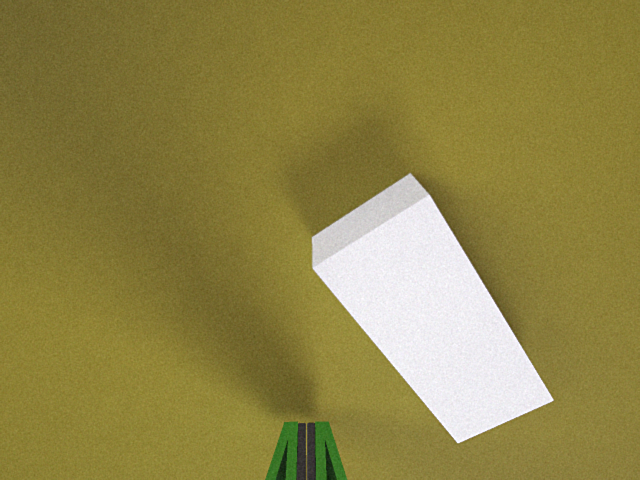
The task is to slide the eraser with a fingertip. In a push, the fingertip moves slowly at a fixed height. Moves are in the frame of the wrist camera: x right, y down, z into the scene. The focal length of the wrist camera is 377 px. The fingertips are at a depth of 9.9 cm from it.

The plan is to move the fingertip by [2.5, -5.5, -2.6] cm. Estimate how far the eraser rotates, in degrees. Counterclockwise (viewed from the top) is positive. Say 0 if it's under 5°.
-41
